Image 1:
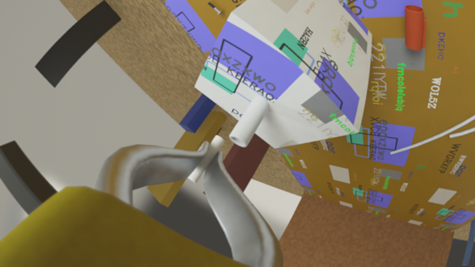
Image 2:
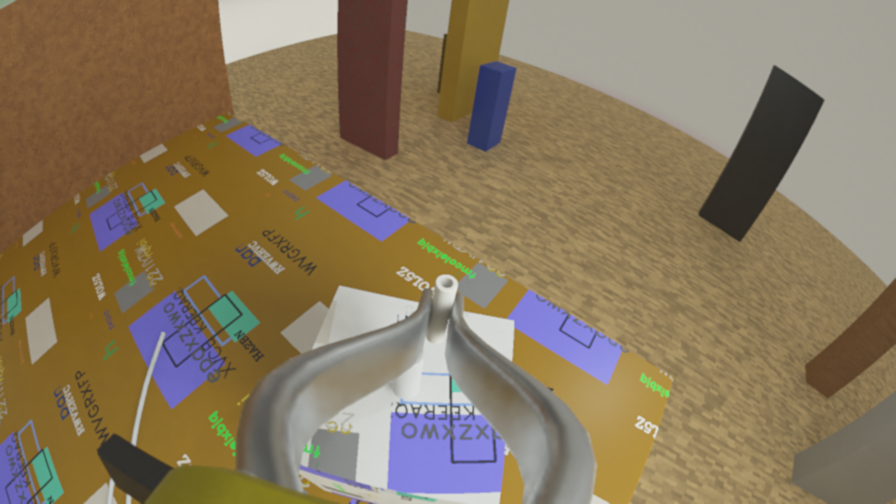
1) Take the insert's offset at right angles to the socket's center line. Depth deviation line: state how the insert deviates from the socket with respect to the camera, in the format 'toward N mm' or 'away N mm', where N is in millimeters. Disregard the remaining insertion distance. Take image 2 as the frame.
away 6.4 mm
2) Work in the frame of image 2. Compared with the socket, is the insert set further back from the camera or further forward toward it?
Further back
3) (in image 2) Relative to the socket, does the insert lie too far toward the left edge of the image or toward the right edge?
It lies too far toward the right edge.
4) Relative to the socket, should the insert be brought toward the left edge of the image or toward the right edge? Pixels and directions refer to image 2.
It should be brought toward the left edge.
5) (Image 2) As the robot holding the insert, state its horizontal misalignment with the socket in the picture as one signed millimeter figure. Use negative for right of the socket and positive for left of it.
-9.3 mm
